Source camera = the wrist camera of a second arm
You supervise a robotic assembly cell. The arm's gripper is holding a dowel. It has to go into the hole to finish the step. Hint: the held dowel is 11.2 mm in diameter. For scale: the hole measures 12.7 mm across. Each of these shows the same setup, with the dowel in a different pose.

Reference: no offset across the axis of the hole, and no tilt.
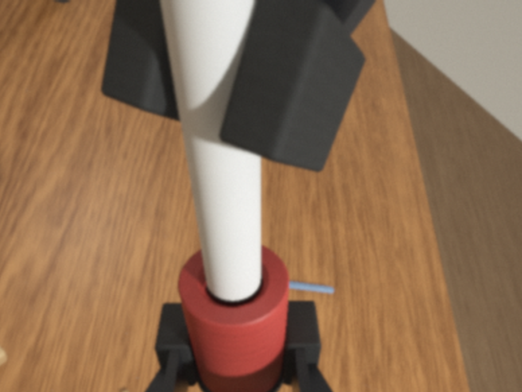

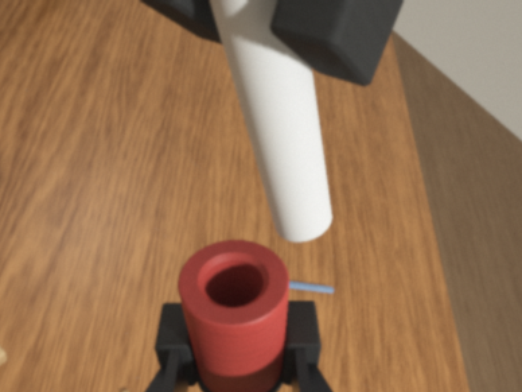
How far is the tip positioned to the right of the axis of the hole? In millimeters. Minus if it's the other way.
13.8
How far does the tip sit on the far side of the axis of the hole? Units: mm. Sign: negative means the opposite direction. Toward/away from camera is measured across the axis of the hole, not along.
7.0
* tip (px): (302,220)

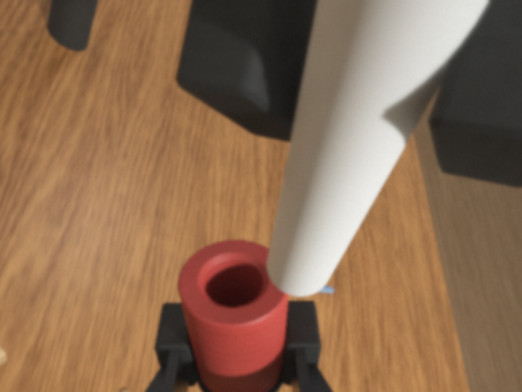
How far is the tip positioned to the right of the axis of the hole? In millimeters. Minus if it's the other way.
12.4
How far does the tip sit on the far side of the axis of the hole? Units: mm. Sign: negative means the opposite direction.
-7.3
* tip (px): (298,266)

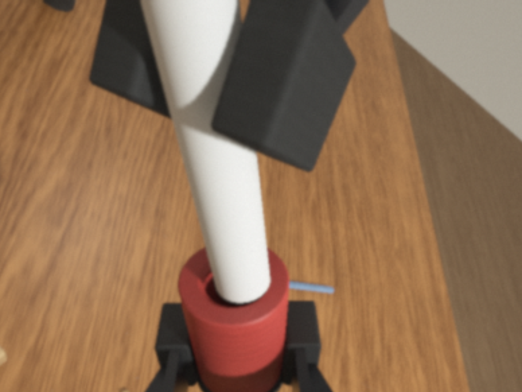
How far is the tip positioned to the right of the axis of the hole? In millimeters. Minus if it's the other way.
1.9
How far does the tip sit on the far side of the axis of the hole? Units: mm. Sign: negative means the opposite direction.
-1.3
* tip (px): (242,281)

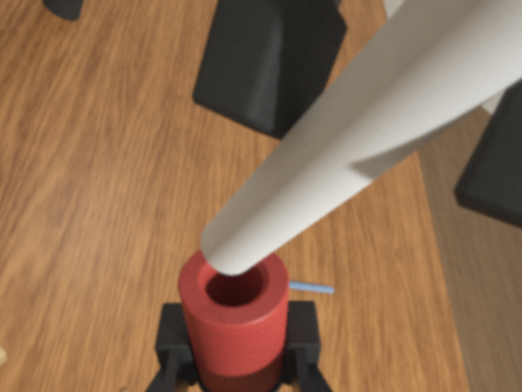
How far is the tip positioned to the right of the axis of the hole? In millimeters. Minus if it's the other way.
-0.4
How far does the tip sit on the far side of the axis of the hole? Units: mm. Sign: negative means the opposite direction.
0.0
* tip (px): (228,246)

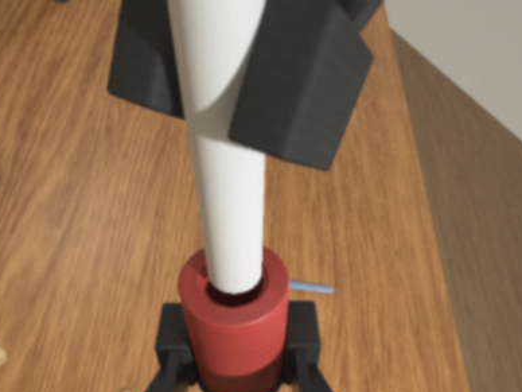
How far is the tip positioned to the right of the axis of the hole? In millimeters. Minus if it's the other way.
0.4
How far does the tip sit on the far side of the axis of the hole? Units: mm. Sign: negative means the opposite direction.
1.8
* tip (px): (234,270)

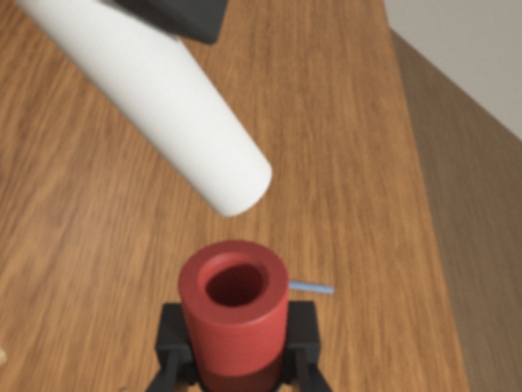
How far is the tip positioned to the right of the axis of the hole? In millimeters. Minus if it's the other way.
2.4
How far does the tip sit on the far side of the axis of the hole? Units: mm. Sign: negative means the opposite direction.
-1.8
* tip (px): (240,187)

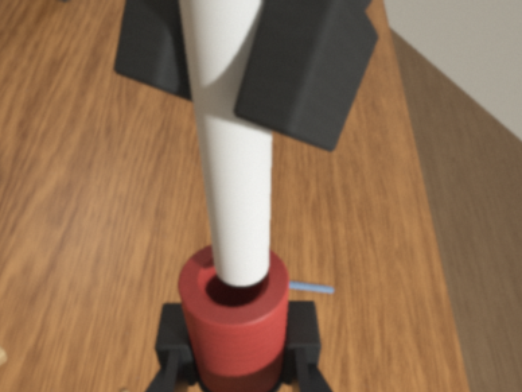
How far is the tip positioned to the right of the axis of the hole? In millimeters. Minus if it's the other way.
1.9
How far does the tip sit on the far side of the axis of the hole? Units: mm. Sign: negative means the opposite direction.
2.3
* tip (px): (241,264)
